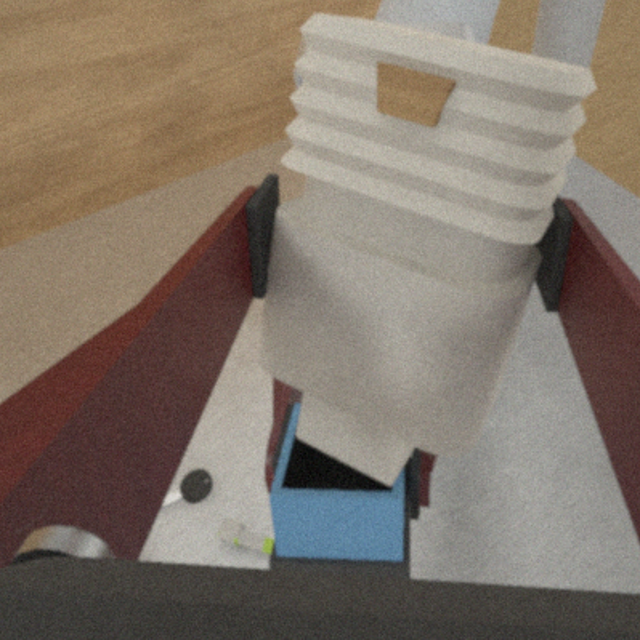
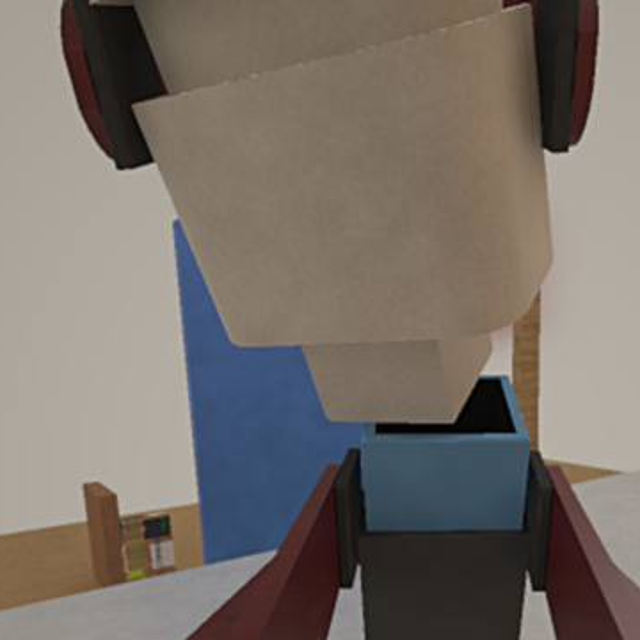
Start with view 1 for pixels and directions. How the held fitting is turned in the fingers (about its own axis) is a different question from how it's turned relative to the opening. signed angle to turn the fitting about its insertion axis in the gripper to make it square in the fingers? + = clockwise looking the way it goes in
-21°

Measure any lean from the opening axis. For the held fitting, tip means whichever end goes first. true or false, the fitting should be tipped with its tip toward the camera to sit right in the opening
false

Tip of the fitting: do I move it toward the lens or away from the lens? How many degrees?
Away from the lens, 2°

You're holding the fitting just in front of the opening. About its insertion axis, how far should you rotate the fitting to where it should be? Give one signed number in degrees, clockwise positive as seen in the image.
-22°

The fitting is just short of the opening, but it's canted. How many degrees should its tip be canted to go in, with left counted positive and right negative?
-13°

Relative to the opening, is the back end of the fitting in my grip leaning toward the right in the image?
Yes

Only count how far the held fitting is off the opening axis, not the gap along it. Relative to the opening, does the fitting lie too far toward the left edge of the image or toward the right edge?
It lies too far toward the right edge.

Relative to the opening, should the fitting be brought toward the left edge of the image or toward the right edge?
It should be brought toward the left edge.
